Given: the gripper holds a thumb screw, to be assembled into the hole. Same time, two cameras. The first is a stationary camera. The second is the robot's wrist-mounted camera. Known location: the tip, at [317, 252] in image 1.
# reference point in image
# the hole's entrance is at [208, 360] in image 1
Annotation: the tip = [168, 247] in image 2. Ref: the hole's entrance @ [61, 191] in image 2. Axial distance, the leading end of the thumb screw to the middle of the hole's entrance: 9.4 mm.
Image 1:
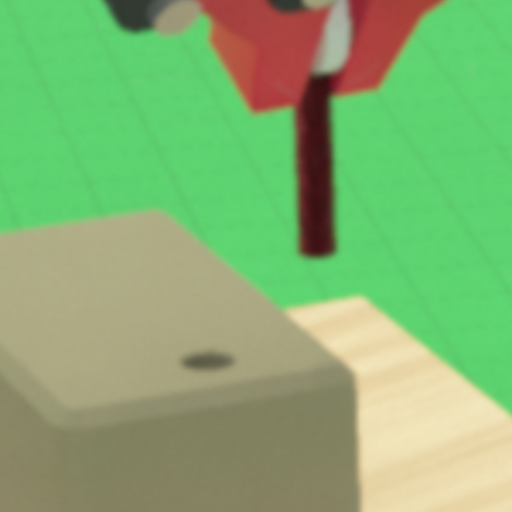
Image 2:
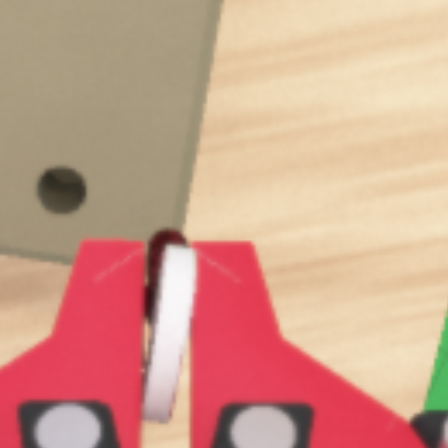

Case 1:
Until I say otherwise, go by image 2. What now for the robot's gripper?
Shift the thumb screw 11.2 mm to the left and 1.4 mm toward the viewer. Then slide it straight in.
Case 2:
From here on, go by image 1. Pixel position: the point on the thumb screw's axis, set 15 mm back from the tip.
[312, 99]
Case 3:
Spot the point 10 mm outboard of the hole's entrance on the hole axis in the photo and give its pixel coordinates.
[202, 259]
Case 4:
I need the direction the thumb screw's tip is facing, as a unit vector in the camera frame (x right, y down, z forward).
[0.00, 0.85, 0.52]
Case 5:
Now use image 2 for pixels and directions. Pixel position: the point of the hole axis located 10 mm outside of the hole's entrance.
[53, 217]
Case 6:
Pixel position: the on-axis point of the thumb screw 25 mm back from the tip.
[167, 341]
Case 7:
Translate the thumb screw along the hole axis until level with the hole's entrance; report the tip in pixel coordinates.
[168, 220]
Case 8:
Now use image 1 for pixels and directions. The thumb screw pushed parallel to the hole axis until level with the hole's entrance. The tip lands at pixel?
[321, 346]
